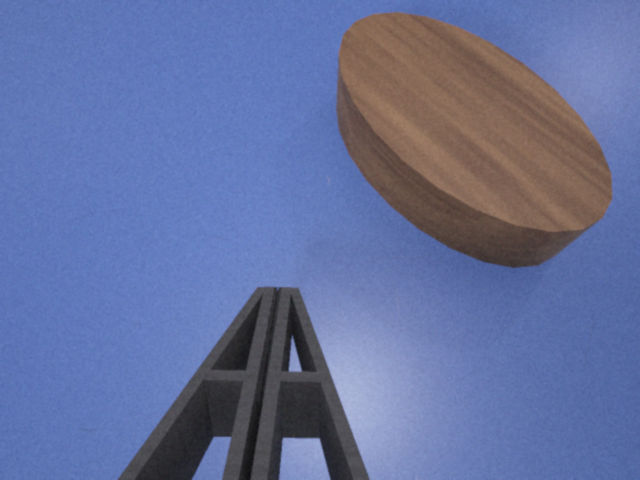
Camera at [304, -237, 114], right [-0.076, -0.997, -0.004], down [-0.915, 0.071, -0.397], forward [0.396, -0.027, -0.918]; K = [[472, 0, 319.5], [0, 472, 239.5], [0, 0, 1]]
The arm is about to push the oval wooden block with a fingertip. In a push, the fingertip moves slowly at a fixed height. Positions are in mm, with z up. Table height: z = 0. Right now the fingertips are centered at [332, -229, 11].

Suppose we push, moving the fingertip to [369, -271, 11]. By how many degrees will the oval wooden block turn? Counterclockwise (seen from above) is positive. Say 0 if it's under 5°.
0
